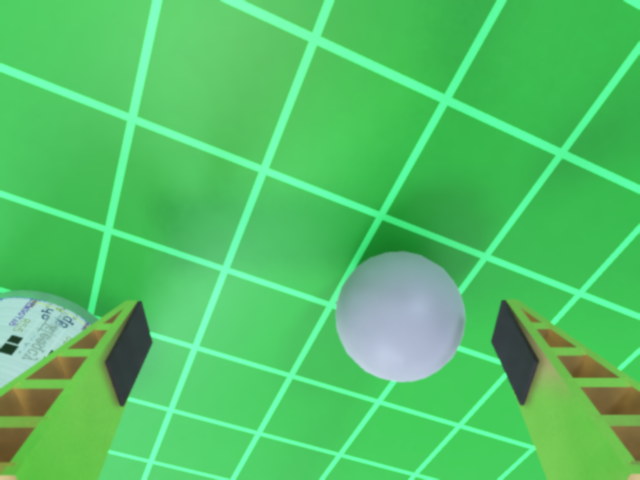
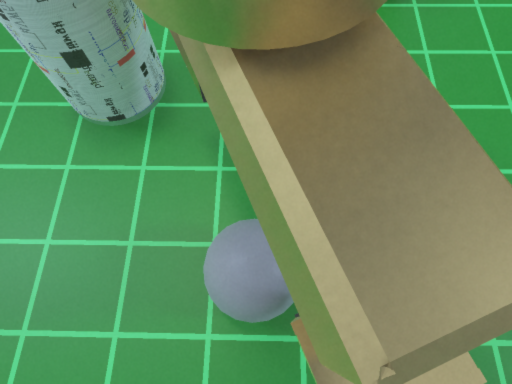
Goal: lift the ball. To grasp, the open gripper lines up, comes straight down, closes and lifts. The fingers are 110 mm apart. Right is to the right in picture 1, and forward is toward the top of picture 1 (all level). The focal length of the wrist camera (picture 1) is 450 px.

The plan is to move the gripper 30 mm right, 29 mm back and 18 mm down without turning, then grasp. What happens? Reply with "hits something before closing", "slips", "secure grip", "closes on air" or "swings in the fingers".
secure grip
